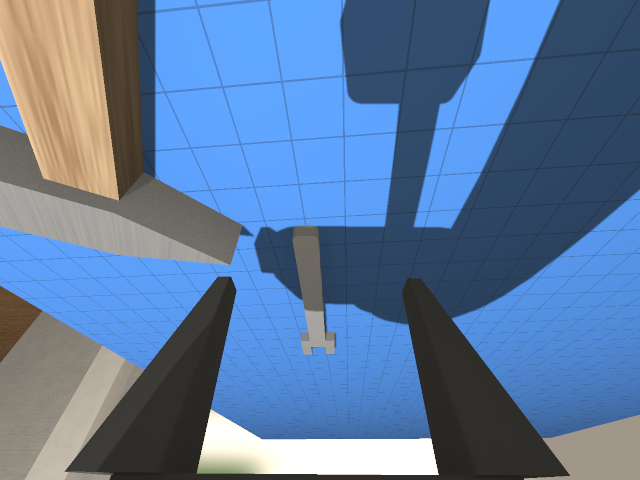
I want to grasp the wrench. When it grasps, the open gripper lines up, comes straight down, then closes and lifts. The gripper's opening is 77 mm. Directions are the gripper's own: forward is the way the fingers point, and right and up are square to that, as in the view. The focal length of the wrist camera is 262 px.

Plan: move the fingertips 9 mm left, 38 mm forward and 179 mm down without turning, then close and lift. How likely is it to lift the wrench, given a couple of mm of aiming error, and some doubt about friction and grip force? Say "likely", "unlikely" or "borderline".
borderline
